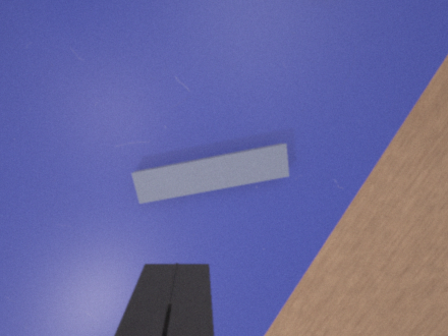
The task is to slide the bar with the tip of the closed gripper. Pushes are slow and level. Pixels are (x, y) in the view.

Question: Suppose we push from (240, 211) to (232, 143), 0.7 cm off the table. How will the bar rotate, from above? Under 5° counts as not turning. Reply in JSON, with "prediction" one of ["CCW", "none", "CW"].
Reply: {"prediction": "CCW"}
